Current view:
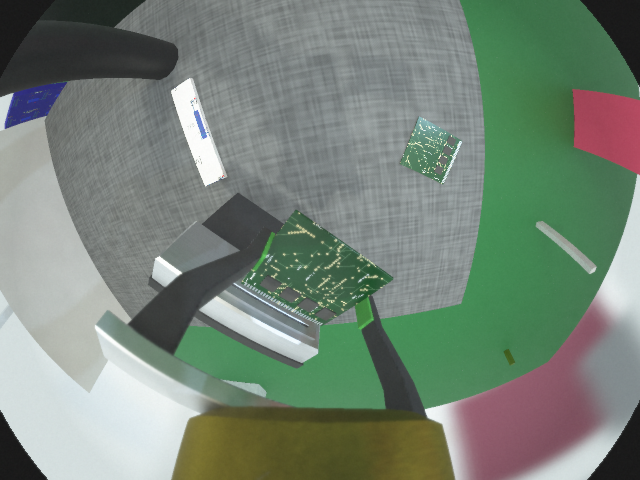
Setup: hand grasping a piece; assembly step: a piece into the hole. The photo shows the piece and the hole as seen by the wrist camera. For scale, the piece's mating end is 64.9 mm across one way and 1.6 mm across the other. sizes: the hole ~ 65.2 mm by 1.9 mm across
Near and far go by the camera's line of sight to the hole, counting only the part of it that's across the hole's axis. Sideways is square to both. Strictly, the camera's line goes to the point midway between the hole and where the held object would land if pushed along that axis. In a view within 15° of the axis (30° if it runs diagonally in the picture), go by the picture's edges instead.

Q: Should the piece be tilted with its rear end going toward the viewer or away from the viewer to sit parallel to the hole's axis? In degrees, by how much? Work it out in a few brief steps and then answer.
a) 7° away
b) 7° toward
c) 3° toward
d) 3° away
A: If it were straight, the piece would be seen about 46° from end-on
It's seen about 39° from end-on
Its rear end leans 46 - 39 = 7° toward the viewer, so its leading end points away from the viewer
Answer: a
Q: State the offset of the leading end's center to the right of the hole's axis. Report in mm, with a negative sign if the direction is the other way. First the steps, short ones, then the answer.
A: Leading end at [283, 306], hole at [270, 306]
Gap along the axis ≈ 8.4 mm
Pushed straight in, it lands at [277, 312]
Its miss has a component of 8.7 px to the right
Scale that way ≈ 1.43 px/mm
Offset = 8.7 / 1.43 = 6.1 mm
Answer: 6.1
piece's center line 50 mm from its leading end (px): [328, 266]
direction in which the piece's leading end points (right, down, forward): [-0.58, 0.60, 0.55]
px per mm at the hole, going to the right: 1.4
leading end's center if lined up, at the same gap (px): [276, 300]
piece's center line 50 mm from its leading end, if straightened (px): [329, 259]
